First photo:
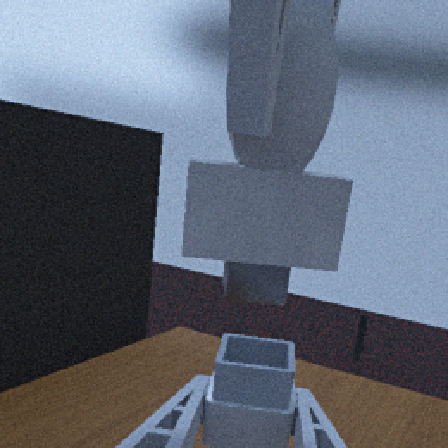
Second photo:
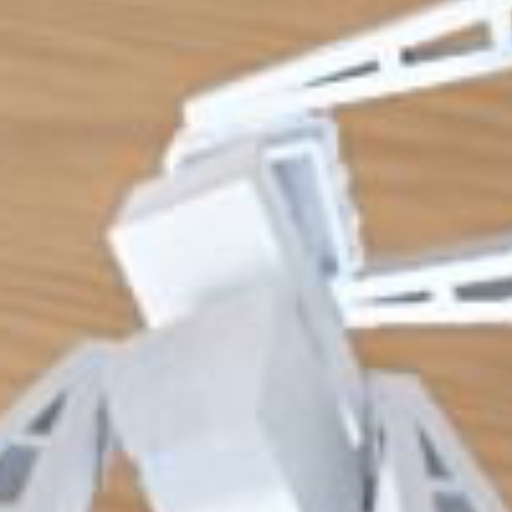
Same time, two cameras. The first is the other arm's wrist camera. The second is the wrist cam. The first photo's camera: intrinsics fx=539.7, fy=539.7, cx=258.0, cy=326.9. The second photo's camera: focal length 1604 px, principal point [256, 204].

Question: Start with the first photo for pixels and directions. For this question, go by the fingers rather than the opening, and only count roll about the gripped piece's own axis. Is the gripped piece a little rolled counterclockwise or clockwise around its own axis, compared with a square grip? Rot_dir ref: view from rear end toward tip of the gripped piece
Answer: Counterclockwise
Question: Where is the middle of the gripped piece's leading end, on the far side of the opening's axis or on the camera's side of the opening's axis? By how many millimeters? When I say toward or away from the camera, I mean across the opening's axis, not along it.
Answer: Far side, 0.1 mm
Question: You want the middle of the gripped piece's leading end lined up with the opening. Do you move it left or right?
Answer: Right
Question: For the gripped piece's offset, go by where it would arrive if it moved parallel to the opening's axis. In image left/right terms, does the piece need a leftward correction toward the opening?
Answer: No
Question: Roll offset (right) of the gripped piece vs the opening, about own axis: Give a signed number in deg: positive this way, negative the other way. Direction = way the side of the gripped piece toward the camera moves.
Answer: +10
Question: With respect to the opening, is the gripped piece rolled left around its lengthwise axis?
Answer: No
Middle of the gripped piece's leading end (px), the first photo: [252, 294]
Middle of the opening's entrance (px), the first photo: [257, 351]
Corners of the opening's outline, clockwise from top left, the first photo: [229, 335], [288, 343], [288, 369], [222, 360]
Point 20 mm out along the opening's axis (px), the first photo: [266, 280]
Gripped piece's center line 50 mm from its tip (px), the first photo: [278, 83]
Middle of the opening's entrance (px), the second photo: [263, 229]
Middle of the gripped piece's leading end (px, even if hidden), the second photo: [265, 285]
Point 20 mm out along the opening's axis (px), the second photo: [259, 270]
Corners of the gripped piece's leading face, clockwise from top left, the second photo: [189, 254], [296, 211], [341, 315], [235, 357]
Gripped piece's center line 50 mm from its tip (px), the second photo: [241, 440]
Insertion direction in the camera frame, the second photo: [0.03, -0.23, 0.97]
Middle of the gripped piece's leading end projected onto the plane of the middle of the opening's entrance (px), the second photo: [268, 251]
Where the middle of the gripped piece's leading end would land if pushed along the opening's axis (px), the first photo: [245, 349]
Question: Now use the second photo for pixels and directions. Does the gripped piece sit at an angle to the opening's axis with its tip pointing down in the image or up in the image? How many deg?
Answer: 0 deg
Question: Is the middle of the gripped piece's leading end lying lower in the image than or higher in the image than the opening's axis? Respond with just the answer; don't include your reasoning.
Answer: Lower
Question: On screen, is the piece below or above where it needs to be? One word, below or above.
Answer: below
